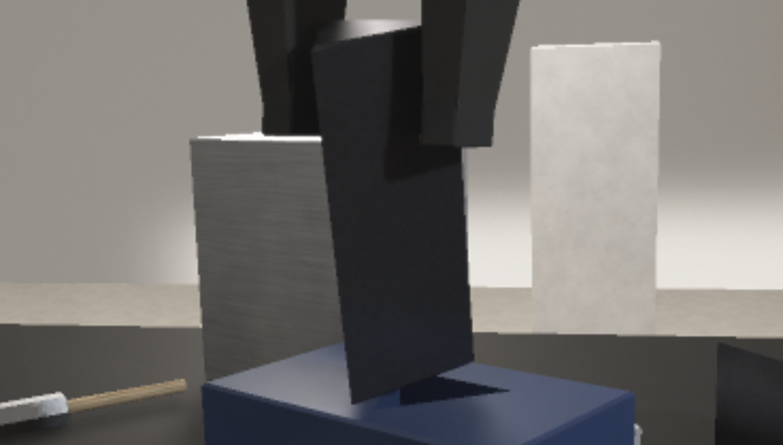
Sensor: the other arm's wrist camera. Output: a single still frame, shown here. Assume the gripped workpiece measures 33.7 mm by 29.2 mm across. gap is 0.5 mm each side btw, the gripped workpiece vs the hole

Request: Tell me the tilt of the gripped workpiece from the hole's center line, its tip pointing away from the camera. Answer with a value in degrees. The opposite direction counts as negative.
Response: +12

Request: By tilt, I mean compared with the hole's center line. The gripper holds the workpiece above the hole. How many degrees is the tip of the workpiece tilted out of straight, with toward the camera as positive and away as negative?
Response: -12°

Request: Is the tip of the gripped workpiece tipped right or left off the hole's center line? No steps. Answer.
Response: Right

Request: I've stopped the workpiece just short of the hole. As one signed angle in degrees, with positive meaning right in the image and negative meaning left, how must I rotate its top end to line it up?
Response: 3°

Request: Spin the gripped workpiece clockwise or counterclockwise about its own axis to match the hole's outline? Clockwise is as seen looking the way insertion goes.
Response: Clockwise

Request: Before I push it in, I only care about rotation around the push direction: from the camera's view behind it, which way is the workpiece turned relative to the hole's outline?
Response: Counterclockwise
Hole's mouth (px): (428, 388)
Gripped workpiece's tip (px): (394, 370)
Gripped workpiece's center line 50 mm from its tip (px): (375, 172)
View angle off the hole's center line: 73°
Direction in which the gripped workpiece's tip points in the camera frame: [0.09, 0.91, 0.39]
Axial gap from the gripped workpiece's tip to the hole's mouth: 0.50 cm
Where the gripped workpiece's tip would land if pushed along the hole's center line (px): (394, 389)
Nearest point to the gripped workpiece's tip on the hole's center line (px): (427, 369)
